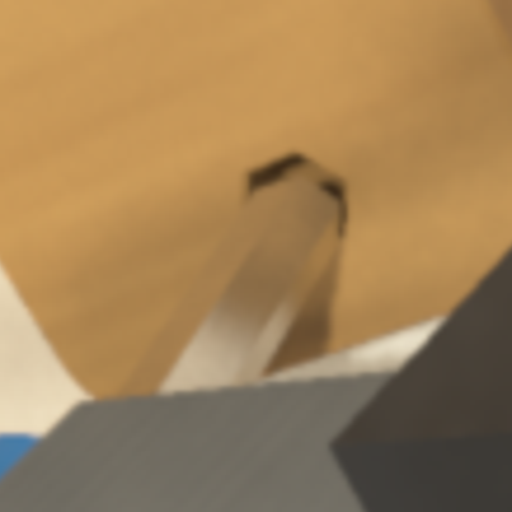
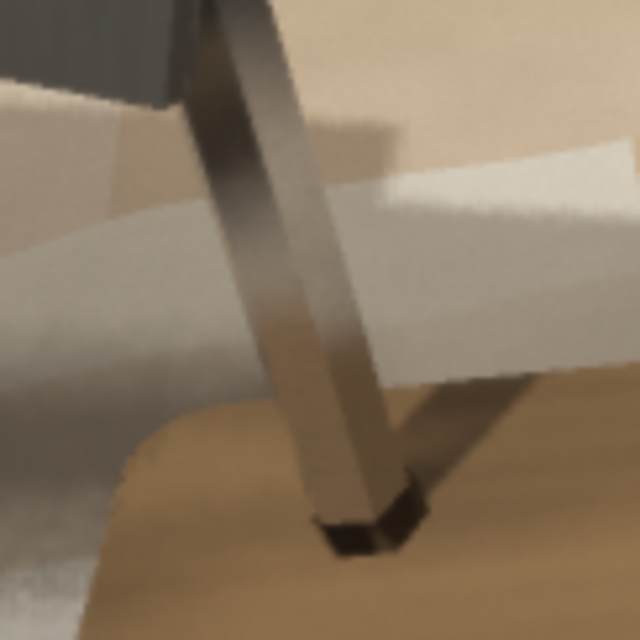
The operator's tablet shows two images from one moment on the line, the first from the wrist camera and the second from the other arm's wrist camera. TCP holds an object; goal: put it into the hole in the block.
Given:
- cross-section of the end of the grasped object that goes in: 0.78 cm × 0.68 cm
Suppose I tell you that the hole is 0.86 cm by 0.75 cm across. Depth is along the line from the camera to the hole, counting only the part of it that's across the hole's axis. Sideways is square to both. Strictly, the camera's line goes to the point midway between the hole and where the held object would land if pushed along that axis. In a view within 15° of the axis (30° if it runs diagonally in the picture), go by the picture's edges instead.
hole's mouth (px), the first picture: (294, 203)
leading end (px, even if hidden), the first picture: (297, 216)
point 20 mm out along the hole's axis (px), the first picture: (211, 322)
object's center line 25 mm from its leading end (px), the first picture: (197, 373)
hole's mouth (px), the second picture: (373, 512)
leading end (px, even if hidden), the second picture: (357, 491)
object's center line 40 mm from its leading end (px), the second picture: (223, 61)
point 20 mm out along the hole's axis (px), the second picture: (316, 324)
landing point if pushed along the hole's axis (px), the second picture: (363, 509)
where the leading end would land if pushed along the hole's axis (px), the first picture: (305, 204)
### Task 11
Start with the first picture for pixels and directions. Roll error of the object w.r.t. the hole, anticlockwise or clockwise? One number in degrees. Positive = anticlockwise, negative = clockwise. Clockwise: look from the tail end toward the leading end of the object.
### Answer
-4
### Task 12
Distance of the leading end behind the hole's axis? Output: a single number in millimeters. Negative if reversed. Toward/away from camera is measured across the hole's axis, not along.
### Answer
-0.5
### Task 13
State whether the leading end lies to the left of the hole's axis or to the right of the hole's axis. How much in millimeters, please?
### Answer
right, 0.7 mm
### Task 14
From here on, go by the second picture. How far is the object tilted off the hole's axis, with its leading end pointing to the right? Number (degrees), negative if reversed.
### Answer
0
